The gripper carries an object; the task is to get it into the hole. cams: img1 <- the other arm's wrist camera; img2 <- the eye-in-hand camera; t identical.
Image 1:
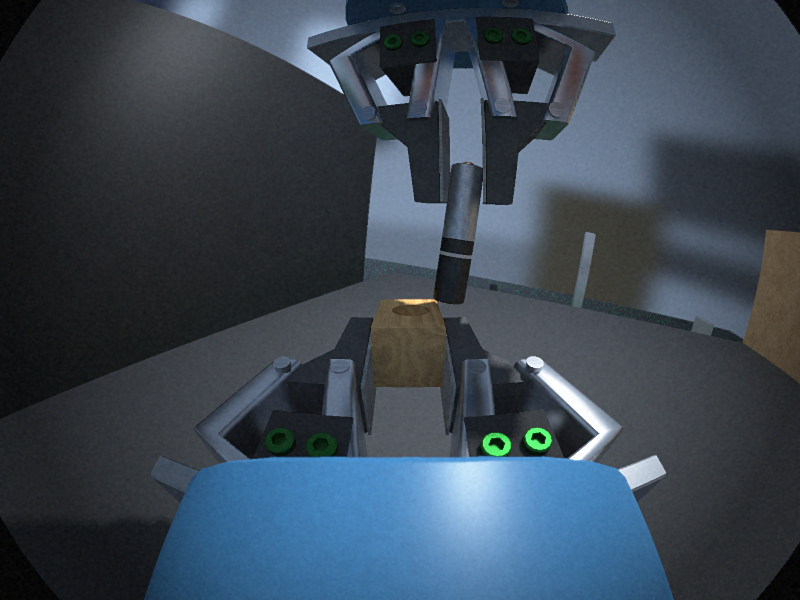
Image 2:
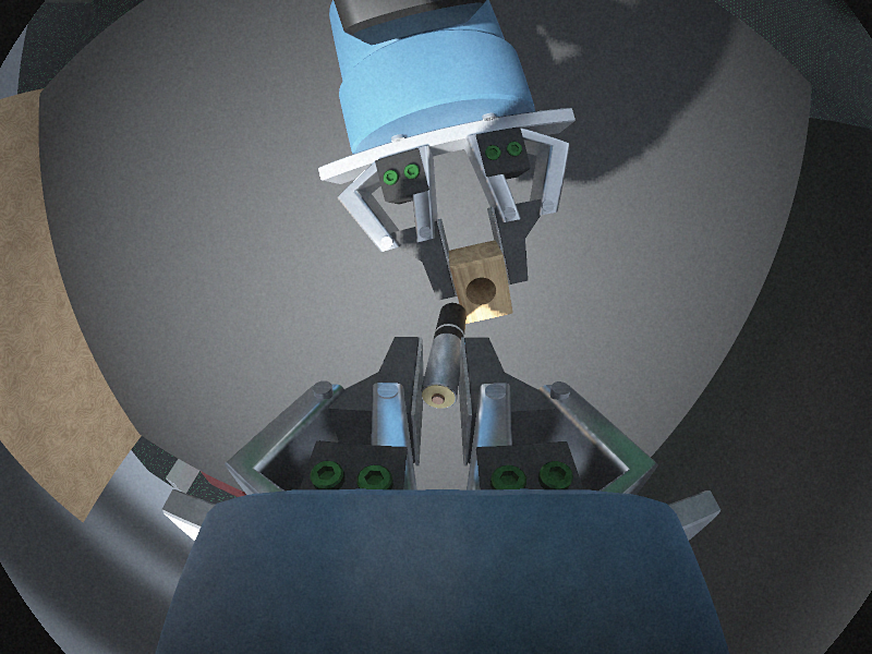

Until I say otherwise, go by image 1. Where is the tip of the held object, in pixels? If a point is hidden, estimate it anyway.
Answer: [448, 300]
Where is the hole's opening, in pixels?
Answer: [410, 310]
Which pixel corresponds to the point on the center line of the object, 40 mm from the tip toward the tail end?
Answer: [466, 178]
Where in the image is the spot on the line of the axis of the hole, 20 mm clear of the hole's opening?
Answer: [411, 244]
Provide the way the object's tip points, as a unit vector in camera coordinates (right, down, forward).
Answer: [-0.13, 0.97, 0.22]
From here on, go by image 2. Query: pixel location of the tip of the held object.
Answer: [453, 313]
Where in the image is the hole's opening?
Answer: [481, 291]
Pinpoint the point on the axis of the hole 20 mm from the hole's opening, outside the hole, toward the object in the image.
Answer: [487, 318]
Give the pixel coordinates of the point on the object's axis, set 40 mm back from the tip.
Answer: [440, 387]
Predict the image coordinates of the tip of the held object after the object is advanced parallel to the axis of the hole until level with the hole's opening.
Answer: [453, 312]
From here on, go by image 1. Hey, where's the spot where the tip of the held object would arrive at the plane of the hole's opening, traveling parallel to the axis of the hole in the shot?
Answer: [448, 304]
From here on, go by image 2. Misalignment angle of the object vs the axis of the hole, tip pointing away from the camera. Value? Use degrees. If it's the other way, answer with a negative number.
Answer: -1
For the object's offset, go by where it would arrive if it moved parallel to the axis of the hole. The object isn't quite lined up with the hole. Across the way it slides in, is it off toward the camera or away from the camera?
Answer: away
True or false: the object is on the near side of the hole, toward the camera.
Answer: False
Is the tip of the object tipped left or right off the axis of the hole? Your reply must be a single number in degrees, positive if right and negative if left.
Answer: 7
